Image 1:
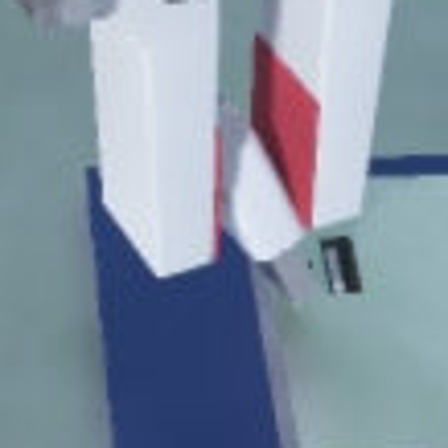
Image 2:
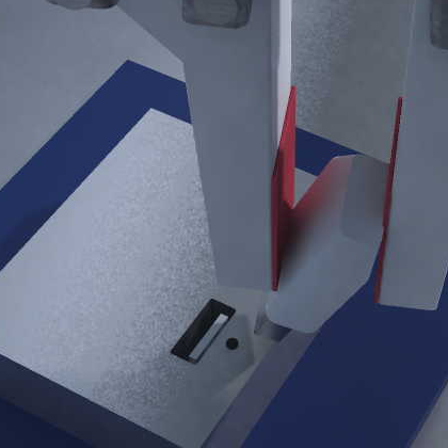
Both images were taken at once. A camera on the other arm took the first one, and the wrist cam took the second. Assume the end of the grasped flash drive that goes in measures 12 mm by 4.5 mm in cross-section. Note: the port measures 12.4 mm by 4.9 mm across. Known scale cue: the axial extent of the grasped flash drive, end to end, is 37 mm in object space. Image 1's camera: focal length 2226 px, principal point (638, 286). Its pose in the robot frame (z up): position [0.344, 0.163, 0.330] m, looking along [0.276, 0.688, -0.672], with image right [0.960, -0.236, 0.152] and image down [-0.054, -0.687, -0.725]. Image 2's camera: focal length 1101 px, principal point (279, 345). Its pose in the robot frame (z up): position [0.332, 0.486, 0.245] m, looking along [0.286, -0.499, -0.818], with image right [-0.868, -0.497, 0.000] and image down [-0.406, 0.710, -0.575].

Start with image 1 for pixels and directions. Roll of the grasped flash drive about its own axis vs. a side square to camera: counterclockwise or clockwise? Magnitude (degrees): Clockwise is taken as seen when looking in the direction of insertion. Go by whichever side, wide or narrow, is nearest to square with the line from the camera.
Counterclockwise, 10 deg

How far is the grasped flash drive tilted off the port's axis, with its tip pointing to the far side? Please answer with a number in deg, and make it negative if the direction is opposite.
2

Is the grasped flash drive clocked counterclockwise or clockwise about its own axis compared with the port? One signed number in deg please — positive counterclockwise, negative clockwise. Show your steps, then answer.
Across its tip, its midline runs from (277, 288) to (303, 271)
Matched to the port, that would run from (275, 285) to (304, 274)
So it's rolled about 21° counterclockwise
Answer: 21

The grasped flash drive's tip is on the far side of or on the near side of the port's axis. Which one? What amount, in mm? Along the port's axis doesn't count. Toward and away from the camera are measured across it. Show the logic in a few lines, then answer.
Image 1: tip at (290, 279), port at (340, 265)
Image 2: tip at (273, 304), port at (203, 330)
Let g be the gap along the axis, d the offset away from image 1's camera, and s the offset to the right in image 1
s ≈ -7.1 mm
In image 1 it looks -2.7 mm out along the axis: 0.73 g + 0.68 d + 0.01 s = -2.7
In image 2 it looks 3.1 mm out along the axis: 0.59 g - 0.55 d + 0.59 s = 3.1
Solving: g = 4.4 mm, d = -8.6 mm
Answer: Near side, 8.6 mm

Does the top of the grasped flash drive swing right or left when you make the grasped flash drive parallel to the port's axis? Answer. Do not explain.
Right

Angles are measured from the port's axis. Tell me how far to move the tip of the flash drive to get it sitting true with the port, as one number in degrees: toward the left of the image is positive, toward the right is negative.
24°
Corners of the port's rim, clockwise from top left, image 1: (318, 237), (351, 236), (363, 292), (330, 294)
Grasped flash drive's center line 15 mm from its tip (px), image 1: (250, 207)
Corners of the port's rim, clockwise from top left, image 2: (211, 297), (237, 309), (195, 365), (169, 352)
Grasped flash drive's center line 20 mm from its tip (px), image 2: (319, 252)
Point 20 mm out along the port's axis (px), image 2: (195, 249)
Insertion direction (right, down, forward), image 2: [0.00, 0.58, 0.82]
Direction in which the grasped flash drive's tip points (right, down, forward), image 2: [-0.32, 0.33, 0.89]
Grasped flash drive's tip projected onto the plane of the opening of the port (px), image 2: (273, 321)
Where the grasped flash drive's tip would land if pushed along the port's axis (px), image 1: (288, 301)

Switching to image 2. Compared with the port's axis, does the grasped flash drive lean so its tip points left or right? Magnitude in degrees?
Left, 18 deg

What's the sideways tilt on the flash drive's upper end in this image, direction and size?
Right, 18°
